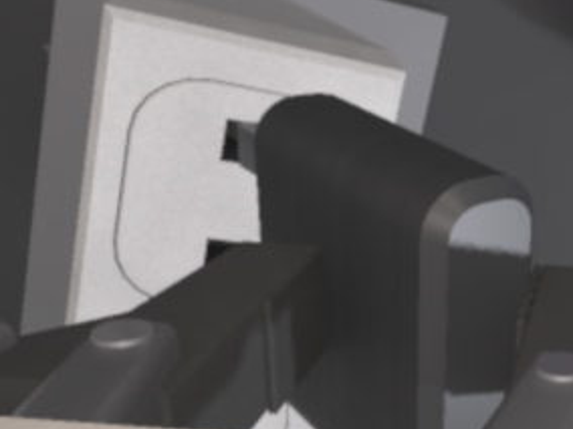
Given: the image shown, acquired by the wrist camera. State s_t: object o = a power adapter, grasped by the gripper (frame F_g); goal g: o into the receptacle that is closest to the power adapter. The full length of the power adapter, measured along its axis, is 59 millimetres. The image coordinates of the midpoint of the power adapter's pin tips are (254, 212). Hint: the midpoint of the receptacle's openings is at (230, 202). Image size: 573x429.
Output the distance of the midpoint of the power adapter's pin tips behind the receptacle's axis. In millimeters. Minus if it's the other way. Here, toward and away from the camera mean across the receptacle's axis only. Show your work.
Tip at (254, 212), receptacle at (230, 202)
Gap along the axis ≈ 24.8 mm
Pushed straight in, it lands at (254, 165)
Its miss has a component of 37.8 px toward the viewer
Scale that way ≈ 5.44 px/mm
Offset = 37.8 / 5.44 = 6.9 mm
=> -6.9

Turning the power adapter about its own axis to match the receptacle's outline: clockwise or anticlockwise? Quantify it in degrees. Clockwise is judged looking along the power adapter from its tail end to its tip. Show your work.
Across its tip, its midline runs from (248, 121) to (259, 296)
Matched to the receptacle, that would run from (269, 121) to (240, 299)
So it's rolled about 12° anticlockwise
=> clockwise, 12 degrees

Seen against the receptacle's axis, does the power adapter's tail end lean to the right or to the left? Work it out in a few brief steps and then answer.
Tip at (254, 212)
50 mm back along its center line: (441, 345)
If it were straight, that would be at (254, 371)
The difference has a component of 189.5 px to the right
At about 9.54 px/mm, that's 189.5 / 9.54 = 19.9 mm
Its tail end leans asin(19.9 / 50) = 23° that way, so its tip points to the left
=> right
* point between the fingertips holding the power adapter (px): (430, 305)
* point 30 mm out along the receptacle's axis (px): (225, 267)
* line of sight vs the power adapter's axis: 30 degrees
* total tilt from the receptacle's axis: 23 degrees
